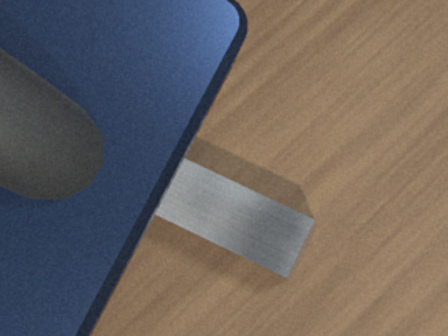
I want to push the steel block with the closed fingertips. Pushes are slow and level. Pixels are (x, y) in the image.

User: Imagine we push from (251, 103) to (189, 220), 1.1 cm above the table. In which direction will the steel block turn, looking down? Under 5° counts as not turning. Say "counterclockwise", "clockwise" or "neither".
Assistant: counterclockwise
